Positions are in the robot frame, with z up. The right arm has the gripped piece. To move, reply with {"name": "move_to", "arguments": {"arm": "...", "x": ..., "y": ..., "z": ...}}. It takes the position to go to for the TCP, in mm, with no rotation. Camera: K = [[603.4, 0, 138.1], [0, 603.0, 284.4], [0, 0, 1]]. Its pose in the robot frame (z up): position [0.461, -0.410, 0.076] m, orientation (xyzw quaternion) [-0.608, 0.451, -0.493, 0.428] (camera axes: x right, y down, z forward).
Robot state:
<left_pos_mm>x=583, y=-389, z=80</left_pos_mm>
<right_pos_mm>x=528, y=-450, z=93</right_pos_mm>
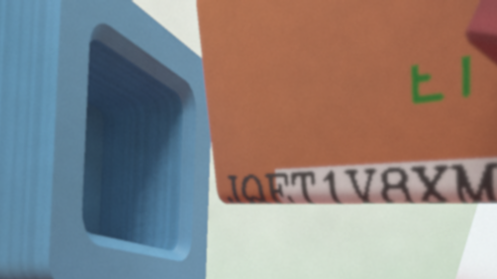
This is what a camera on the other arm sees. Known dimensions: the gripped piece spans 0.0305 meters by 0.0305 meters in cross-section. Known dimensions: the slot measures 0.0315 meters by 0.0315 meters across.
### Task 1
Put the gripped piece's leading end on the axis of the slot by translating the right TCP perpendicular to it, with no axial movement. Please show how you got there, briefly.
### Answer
Now at x=528, y=-450, z=93
Move by x=-2, y=-1, z=-7
x: 528 - 2 = 526
y: -450 - 1 = -451
z: 93 - 7 = 86
=> {"name": "move_to", "arguments": {"arm": "right", "x": 526, "y": -451, "z": 86}}
